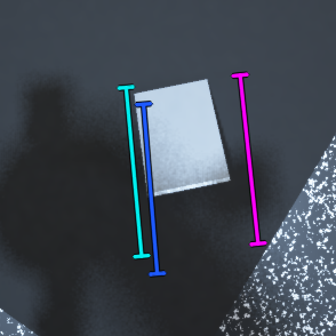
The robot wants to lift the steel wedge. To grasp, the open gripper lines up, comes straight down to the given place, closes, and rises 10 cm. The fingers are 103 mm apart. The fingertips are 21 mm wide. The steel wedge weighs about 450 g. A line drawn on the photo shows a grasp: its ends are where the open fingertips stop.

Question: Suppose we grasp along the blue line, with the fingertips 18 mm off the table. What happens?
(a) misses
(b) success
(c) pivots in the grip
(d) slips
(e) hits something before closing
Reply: d
